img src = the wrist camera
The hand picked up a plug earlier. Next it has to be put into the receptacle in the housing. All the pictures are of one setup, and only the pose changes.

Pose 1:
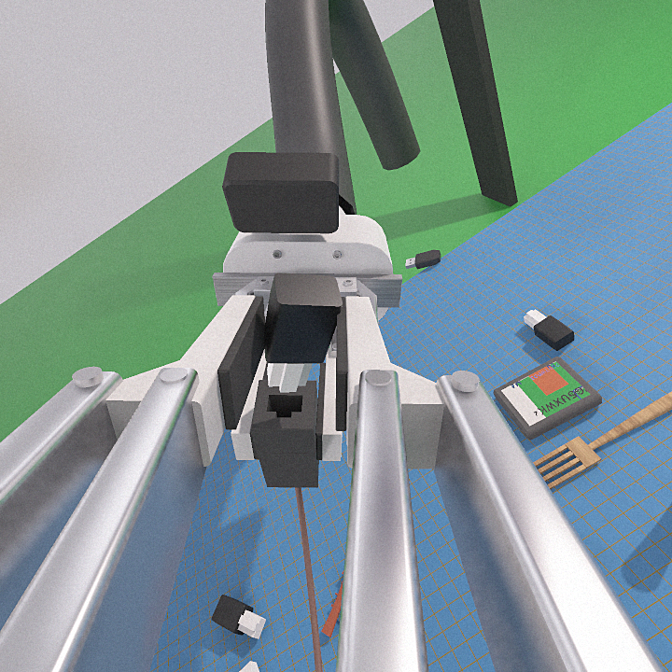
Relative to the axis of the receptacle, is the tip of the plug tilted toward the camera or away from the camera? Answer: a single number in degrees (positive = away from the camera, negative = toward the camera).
4
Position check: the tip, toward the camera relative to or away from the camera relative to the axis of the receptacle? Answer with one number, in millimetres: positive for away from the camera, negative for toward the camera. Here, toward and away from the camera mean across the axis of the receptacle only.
0
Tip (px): (286,378)
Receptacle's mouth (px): (285,403)

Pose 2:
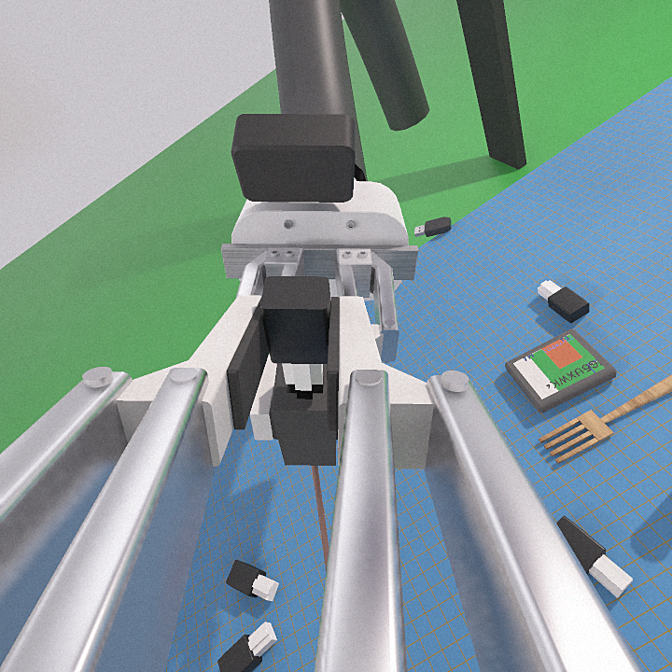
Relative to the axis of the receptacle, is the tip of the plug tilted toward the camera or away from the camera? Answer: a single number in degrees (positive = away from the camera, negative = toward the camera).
0
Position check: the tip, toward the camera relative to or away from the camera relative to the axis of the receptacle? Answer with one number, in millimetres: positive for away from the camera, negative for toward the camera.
0
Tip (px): (304,376)
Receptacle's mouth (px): (305,384)

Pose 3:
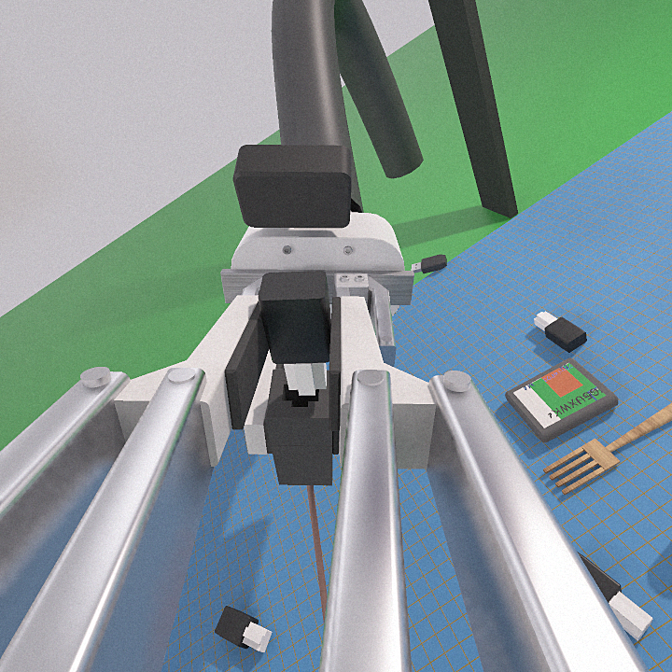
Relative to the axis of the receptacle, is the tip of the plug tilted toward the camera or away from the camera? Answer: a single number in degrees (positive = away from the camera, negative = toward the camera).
-1
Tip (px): (308,381)
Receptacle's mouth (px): (300,392)
